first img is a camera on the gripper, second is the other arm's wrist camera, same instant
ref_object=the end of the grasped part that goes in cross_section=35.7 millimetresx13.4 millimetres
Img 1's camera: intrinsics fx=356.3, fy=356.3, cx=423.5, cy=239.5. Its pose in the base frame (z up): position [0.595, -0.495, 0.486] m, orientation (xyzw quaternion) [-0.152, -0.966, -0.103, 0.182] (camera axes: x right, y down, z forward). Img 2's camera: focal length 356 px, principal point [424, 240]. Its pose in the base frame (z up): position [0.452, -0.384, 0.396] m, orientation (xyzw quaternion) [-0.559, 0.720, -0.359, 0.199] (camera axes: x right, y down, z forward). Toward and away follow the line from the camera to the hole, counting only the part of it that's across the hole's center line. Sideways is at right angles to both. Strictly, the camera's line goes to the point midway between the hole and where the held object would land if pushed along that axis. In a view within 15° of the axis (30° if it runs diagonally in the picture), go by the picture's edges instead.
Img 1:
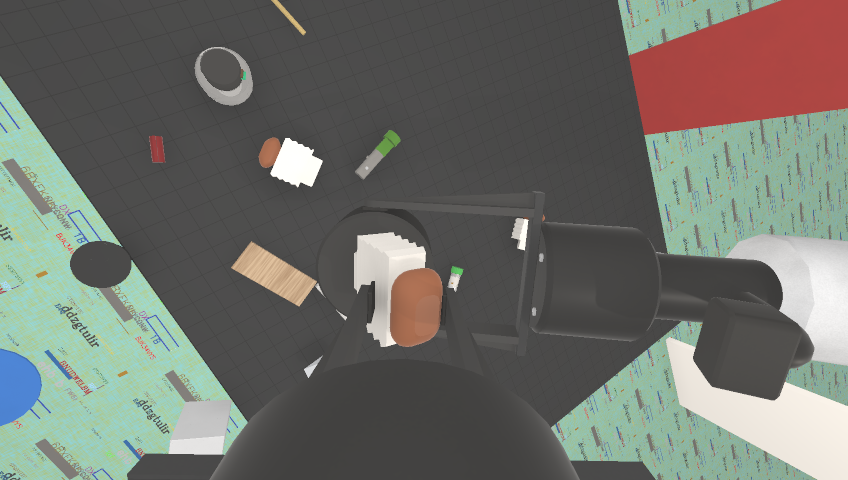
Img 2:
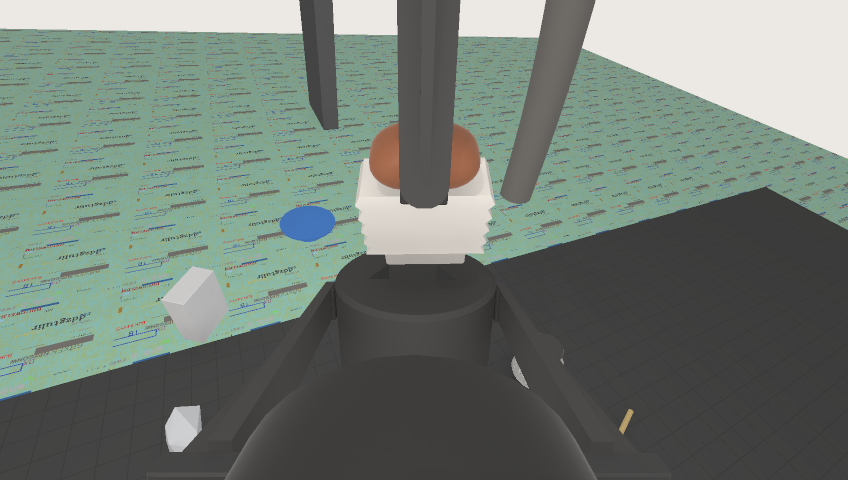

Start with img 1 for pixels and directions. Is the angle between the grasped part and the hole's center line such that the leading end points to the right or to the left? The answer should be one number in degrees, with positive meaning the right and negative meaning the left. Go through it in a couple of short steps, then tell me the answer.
Leading end at [364, 268]
50 mm back along its center line: [407, 300]
If it were straight, that would be at [349, 302]
The difference has a component of 53.8 px to the right
At about 2.11 px/mm, that's 53.8 / 2.11 = 25.5 mm
Its back end leans asin(25.5 / 50) = 31° that way, so its leading end points to the left
Final answer: -31

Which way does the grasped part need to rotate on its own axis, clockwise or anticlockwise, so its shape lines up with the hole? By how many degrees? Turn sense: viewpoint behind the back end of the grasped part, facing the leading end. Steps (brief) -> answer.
Across its leading end, its midline runs from [363, 293] to [364, 242]
Matched to the hole, that would run from [363, 293] to [364, 242]
So it's rolled about 0°
Final answer: 0 degrees

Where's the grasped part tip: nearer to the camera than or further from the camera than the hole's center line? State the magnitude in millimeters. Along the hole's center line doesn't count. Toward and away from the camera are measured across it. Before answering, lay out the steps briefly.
Img 1: leading end at [364, 268], hole at [370, 273]
Img 2: leading end at [425, 252], hole at [412, 270]
Let g be the gap along the axis, d the offset away from img 1's camera, and s the offset to the right in img 1
s ≈ -4.7 mm
In img 1 it looks -1.5 mm out along the axis: 0.34 g + 0.94 d + 0.03 s = -1.5
In img 2 it looks 8.6 mm out along the axis: 0.9 g + 0.15 d - 0.41 s = 8.6
Solving: g = 8.1 mm, d = -4.4 mm
Final answer: 4.4 mm nearer

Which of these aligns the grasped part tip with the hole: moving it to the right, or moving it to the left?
Right

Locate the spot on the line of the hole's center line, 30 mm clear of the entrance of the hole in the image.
[364, 291]

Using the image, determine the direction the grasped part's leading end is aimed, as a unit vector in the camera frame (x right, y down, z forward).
[-0.55, -0.25, 0.80]

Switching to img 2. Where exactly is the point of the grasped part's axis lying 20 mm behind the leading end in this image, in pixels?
[424, 226]

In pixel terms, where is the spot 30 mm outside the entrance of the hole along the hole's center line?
[413, 209]

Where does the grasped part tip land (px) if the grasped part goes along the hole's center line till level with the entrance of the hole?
[424, 268]

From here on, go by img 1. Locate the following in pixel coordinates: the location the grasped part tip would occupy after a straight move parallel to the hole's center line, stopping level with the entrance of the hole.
[365, 264]

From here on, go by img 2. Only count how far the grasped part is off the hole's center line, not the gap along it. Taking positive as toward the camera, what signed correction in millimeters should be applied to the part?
+3.1 mm
